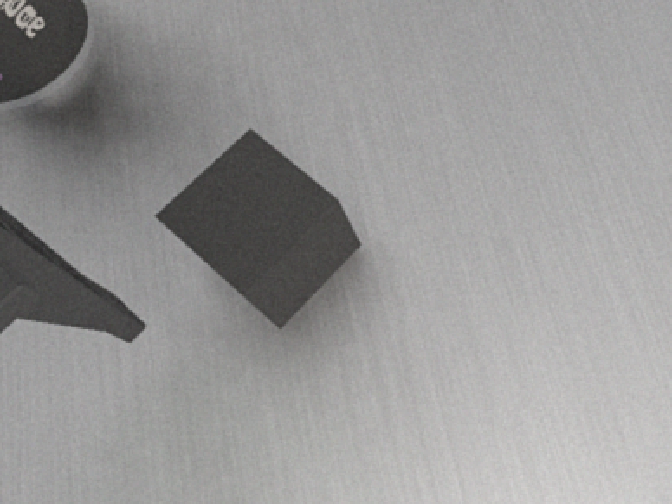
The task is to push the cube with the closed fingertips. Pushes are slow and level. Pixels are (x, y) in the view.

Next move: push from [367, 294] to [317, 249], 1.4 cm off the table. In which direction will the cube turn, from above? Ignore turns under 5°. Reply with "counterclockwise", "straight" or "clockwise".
counterclockwise
